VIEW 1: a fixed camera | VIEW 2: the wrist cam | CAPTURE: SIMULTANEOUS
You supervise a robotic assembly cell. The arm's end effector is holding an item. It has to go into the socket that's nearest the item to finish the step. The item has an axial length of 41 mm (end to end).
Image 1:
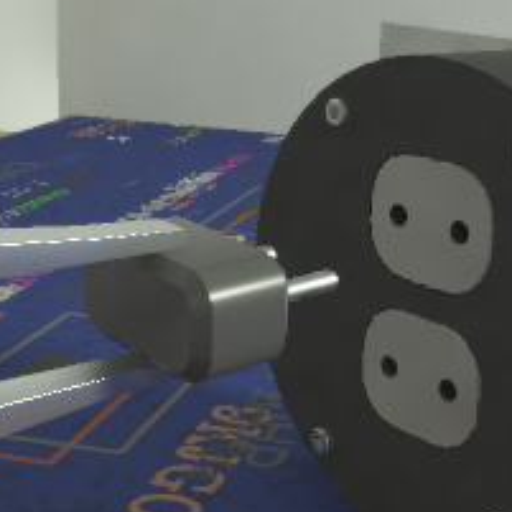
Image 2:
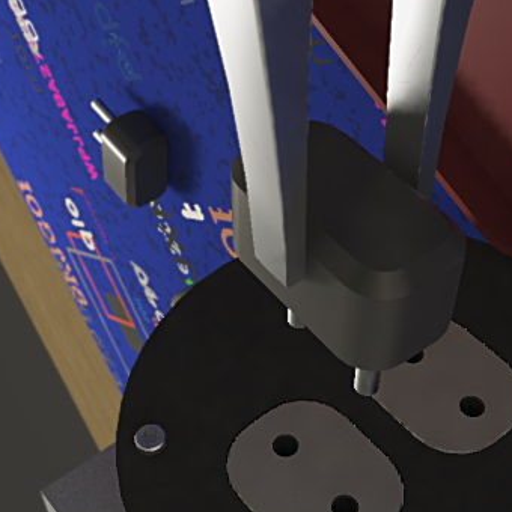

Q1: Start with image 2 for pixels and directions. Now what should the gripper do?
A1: Turn the item 2.1° counterclockwise, as seen from its back end. Move the item 2 mm left and 3 mm toward the camera. Then guide it straight in.
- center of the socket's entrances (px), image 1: [428, 223]
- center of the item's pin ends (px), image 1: [300, 267]
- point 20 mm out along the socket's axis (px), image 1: [366, 236]
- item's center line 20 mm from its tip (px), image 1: [223, 285]
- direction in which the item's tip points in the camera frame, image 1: [0.70, -0.16, 0.70]
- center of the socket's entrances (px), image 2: [314, 475]
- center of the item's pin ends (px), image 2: [332, 353]
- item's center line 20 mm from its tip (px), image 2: [338, 280]
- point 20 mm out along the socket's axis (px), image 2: [316, 423]
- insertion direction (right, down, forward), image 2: [0.00, 0.66, 0.75]
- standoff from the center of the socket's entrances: 39 mm
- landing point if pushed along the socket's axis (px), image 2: [326, 464]
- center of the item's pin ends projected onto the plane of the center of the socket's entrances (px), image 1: [428, 239]
